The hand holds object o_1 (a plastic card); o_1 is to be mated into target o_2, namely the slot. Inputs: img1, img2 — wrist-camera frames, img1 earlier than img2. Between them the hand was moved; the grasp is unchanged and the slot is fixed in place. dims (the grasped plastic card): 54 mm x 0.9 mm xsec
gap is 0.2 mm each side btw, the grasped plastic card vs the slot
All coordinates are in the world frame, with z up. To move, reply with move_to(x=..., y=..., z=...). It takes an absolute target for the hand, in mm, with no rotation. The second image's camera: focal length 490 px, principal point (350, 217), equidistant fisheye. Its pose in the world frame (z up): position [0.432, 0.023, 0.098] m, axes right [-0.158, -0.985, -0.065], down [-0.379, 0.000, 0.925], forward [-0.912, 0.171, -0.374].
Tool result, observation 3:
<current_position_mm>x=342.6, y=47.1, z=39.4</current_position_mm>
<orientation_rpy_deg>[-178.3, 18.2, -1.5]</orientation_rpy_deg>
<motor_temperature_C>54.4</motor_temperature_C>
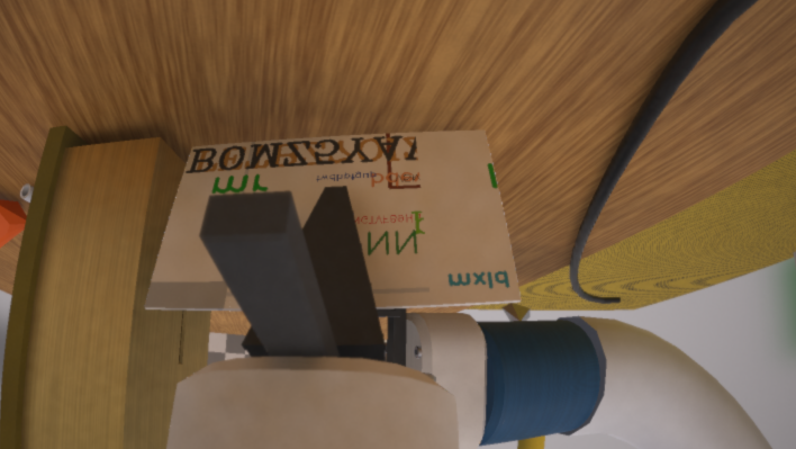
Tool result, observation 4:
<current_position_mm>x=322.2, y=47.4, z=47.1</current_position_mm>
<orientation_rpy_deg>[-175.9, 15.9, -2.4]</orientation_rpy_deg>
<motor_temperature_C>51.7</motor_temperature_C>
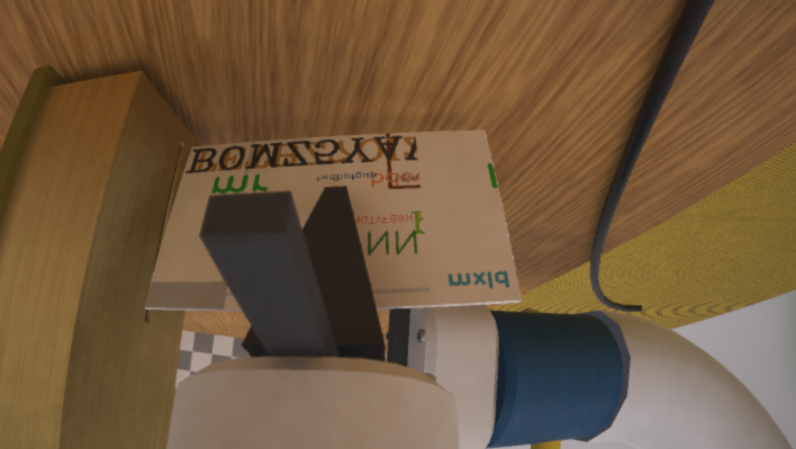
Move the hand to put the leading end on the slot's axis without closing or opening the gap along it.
move_to(x=313.9, y=47.4, z=46.4)
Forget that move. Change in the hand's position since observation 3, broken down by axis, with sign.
x=-20.4, y=0.3, z=7.7
